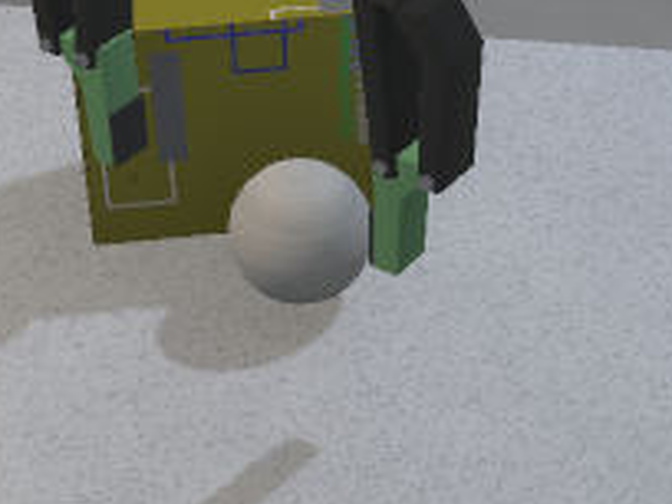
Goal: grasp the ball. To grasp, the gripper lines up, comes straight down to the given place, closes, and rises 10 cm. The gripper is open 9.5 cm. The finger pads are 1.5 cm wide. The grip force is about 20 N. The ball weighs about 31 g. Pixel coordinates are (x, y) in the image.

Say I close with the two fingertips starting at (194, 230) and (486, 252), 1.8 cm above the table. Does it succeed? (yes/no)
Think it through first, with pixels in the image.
Way in: clear.
The fingers overlap it by 2.8 cm from their tips.
Width at the pads: 4.6 cm
Once gripped, the pads press on it head-on.
Weight: about 31 g
Center of mass: (301, 231), 0.3 cm horizontally from the middle of where it's gripped
The pads can hold that.
Answer: yes
